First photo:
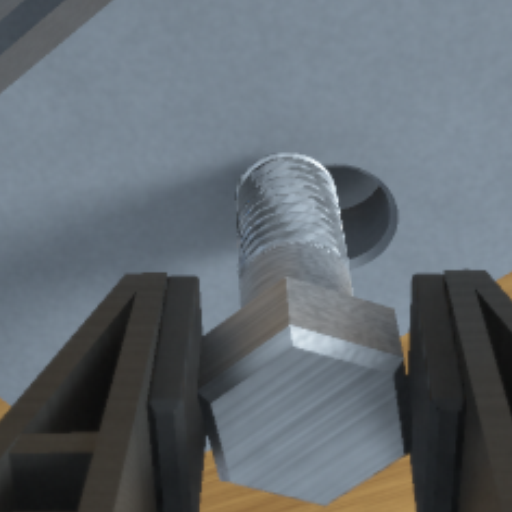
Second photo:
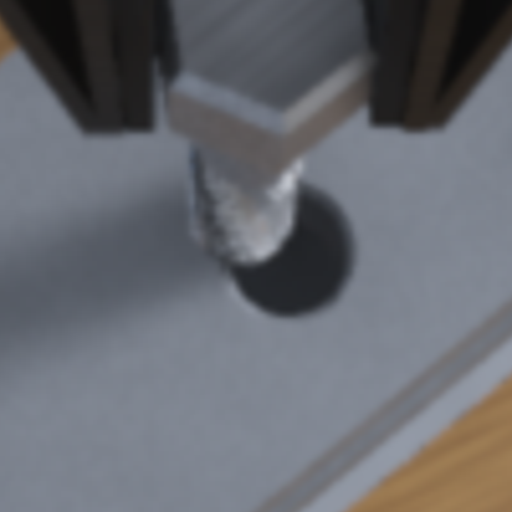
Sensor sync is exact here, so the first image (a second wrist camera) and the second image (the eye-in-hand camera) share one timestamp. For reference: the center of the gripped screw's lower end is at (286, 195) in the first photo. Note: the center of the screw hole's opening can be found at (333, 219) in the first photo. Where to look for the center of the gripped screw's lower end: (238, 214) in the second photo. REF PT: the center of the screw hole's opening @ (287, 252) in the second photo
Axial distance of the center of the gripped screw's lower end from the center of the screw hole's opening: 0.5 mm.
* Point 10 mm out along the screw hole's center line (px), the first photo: (336, 300)
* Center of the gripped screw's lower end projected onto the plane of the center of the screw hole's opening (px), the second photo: (238, 216)

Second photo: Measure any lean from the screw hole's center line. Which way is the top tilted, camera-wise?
Away from the camera.

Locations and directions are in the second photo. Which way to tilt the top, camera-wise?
Toward the camera.
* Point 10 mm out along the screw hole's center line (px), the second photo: (292, 207)
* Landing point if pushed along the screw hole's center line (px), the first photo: (286, 192)
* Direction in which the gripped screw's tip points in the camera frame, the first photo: [-0.06, -0.64, 0.77]
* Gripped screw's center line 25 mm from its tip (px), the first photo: (306, 395)

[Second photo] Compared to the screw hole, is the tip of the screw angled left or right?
Left.
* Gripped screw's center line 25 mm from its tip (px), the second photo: (263, 34)

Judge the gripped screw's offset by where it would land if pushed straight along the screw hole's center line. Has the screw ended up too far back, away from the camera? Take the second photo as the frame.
Yes

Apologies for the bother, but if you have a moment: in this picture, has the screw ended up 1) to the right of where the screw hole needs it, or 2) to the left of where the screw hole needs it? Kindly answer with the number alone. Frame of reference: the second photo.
2

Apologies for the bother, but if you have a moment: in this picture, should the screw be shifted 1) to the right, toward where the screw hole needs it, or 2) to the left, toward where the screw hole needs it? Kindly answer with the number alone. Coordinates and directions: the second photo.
1

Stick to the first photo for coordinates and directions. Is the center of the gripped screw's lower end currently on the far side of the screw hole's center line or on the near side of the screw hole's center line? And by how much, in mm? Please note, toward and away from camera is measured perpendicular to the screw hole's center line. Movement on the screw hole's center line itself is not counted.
Near side, 2.7 mm
